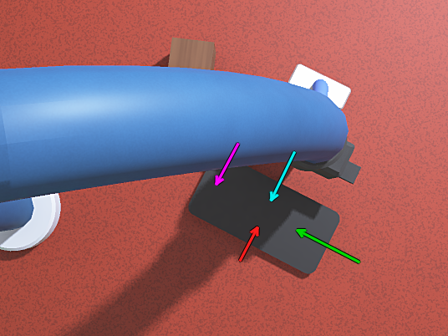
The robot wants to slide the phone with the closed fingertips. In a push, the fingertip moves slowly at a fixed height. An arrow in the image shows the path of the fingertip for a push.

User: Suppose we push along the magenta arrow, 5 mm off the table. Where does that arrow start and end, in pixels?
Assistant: From (238, 144) to (216, 183)

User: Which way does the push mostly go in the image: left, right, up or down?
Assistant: down

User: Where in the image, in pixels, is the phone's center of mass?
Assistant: (263, 212)

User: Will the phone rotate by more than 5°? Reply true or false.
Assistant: true
